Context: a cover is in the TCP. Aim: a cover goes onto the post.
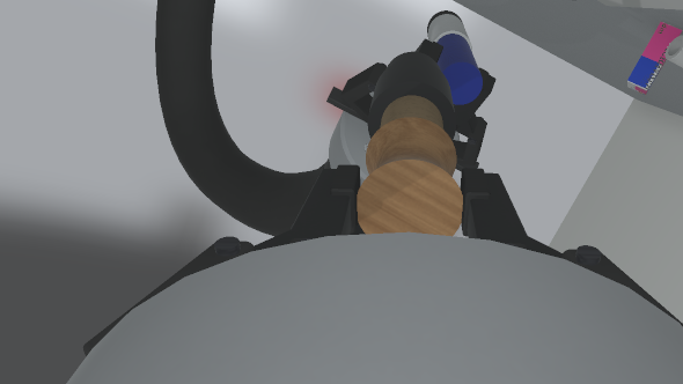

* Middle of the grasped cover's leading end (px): (413, 81)
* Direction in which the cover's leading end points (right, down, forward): [0.00, -0.50, 0.87]
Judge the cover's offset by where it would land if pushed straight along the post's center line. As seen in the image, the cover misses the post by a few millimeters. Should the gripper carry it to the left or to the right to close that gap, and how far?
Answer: To the right, 21 mm
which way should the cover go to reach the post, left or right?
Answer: right
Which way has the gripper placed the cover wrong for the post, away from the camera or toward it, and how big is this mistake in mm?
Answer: Toward the camera, 5 mm.
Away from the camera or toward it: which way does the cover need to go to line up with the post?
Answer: away
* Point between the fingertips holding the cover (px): (410, 186)
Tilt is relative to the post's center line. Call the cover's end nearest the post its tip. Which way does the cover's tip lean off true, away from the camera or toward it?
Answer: Away
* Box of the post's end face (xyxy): [439, 62, 482, 104]
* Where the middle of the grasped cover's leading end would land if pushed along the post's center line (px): (413, 81)
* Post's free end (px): (460, 84)
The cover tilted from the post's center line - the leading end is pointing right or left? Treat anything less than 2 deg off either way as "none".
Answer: none
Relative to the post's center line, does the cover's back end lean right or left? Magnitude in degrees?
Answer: 1 deg left
